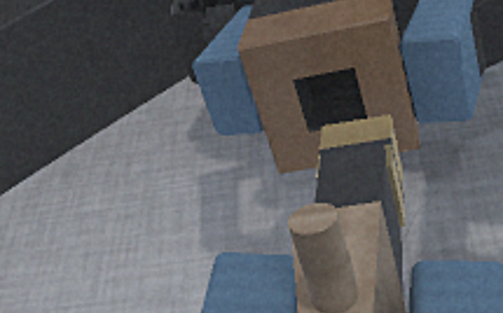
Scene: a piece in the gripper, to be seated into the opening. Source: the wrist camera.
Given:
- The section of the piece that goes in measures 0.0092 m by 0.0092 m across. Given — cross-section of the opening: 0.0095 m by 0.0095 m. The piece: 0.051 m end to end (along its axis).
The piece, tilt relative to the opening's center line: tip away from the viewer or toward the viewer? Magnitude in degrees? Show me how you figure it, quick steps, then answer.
If it were straight, the piece would be seen about 32° from end-on
It's seen about 32° from end-on
Its tail end leans 32 - 32 = 0°
Answer: 0 degrees
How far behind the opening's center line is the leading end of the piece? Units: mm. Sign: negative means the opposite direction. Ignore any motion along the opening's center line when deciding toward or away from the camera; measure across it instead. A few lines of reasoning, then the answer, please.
Tip at (363, 147), opening at (331, 100)
Gap along the axis ≈ 14.3 mm
Pushed straight in, it lands at (364, 97)
Its miss has a component of 5.7 px toward the viewer
Scale that way ≈ 5.79 px/mm
Offset = 5.7 / 5.79 = 1.0 mm
Answer: -1.0
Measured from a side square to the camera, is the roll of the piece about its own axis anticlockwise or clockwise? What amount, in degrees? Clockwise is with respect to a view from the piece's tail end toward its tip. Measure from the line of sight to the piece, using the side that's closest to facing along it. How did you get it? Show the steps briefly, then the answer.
Across its tip, its midline runs from (331, 152) to (395, 142)
Square to the camera, that would run from (331, 146) to (395, 149)
So it's rolled about 13° anticlockwise
Answer: Anticlockwise, 13 degrees
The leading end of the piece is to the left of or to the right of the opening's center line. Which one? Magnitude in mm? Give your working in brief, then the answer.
Tip at (363, 147), opening at (331, 100)
Gap along the axis ≈ 14.3 mm
Pushed straight in, it lands at (364, 97)
Its miss has a component of 33.5 px to the right
Scale that way ≈ 6.61 px/mm
Offset = 33.5 / 6.61 = 5.1 mm
Answer: Right, 5.1 mm
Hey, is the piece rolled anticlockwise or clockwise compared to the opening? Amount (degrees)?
Clockwise, 1 degree
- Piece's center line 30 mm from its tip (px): (357, 297)
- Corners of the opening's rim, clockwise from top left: (292, 79), (354, 67), (368, 121), (308, 132)
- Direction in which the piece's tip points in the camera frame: [0.03, -0.50, 0.87]
